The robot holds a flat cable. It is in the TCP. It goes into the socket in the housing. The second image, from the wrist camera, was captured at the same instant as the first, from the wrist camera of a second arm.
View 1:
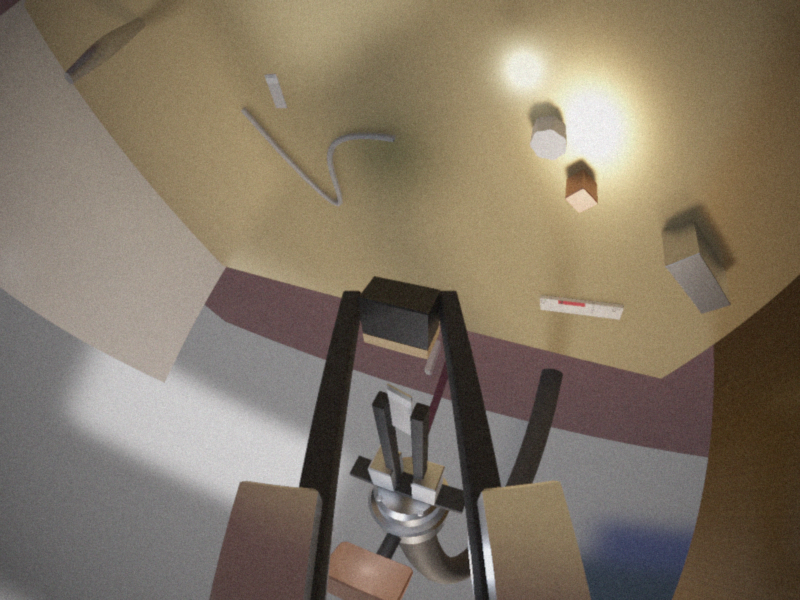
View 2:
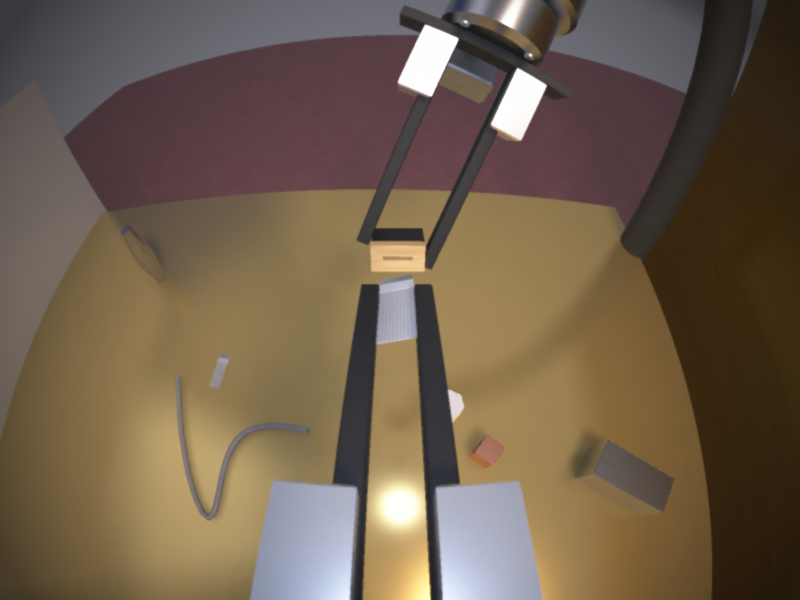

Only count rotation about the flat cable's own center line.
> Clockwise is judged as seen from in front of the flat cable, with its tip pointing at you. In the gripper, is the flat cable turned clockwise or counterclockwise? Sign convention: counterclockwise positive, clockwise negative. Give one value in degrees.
-13.0

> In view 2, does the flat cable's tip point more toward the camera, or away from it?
Away

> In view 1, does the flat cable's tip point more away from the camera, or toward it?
Toward
